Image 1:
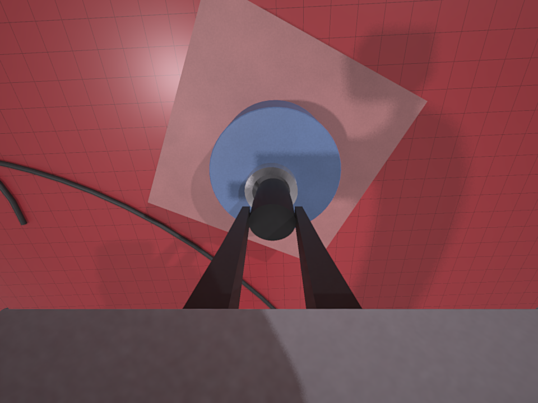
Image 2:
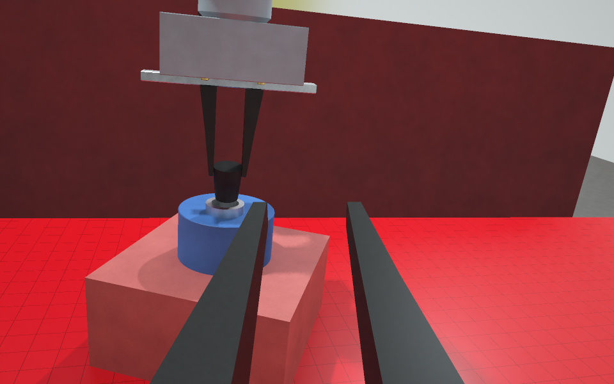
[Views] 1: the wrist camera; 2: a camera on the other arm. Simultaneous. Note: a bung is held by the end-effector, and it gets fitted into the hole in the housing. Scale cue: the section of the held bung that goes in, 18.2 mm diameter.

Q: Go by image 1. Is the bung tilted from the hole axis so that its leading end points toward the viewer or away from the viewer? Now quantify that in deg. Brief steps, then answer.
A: If it were straight, the bung would be seen about 25° from end-on
It's seen about 32° from end-on
Its tail end leans 32 - 25 = 7° away from the viewer, so its leading end points toward the viewer
Final answer: 7 degrees toward
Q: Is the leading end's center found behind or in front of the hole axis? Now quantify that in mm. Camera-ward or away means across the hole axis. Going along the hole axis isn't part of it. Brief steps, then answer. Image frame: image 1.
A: Image 1: leading end at (273, 192), hole at (271, 192)
Image 2: leading end at (226, 197), hole at (225, 202)
Let g be the gap along the axis, d the offset away from image 1's camera, and s the offset to the right in image 1
s ≈ 0.9 mm
In image 1 it looks -0.1 mm out along the axis: 0.42 g + 0.91 d - 0.01 s = -0.1
In image 2 it looks 3.5 mm out along the axis: 0.94 g - 0.35 d + 0.02 s = 3.5
Solving: g = 3.1 mm, d = -1.5 mm
Final answer: 1.5 mm in front
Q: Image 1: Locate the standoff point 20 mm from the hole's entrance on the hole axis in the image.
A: (271, 211)
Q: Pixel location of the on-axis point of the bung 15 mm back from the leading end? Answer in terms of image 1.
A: (272, 210)
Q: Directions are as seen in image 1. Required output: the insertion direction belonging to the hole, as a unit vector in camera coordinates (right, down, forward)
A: [0.00, -0.45, 0.89]
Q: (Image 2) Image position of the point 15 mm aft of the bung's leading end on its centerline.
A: (227, 178)
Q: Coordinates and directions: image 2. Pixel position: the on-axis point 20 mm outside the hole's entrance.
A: (226, 175)
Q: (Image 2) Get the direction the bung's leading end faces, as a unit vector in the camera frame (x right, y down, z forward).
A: [-0.11, 0.89, 0.44]
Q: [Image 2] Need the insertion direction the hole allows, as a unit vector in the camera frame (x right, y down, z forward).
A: [-0.10, 0.94, 0.31]
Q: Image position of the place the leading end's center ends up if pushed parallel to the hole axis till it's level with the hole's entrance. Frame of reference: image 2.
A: (226, 202)
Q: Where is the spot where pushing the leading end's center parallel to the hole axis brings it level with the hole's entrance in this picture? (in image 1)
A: (272, 189)
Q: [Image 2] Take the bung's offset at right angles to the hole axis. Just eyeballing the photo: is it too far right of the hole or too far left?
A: It's too far right.
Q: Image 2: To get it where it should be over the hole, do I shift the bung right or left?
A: left
